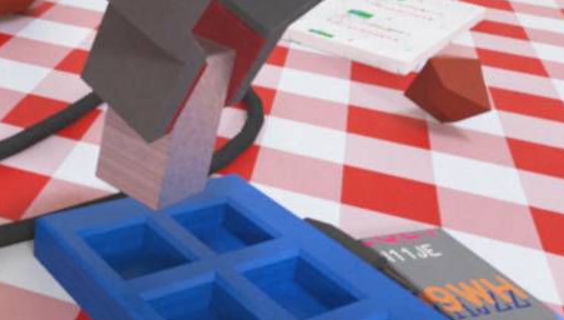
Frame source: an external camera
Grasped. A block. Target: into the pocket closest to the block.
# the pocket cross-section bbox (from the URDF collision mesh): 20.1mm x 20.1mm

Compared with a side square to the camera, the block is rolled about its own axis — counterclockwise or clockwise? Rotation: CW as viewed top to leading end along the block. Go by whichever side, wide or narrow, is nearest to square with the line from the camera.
Clockwise
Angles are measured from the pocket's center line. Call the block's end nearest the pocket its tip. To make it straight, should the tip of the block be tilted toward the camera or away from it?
The tip should be tilted 2° away from the camera.
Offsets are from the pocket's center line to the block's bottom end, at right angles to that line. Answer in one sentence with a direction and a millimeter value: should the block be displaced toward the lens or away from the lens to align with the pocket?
It should be displaced 0.9 mm away from the lens.
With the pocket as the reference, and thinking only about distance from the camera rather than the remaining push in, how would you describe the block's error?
Closer to the camera than the target
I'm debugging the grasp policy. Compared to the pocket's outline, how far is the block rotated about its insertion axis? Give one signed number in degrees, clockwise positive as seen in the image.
-15°
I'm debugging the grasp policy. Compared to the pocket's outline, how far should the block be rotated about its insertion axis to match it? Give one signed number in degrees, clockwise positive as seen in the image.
15°
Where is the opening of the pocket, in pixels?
(136, 245)
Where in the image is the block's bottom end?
(149, 184)
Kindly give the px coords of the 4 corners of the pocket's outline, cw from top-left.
(81, 232), (145, 217), (193, 258), (126, 276)
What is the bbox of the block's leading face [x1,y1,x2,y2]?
[96, 160, 201, 211]
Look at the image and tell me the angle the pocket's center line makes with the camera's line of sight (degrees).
58 deg
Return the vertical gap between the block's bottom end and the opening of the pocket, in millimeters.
17.8 mm
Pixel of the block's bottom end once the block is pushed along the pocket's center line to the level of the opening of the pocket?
(139, 247)
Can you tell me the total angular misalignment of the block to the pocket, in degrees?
3 deg
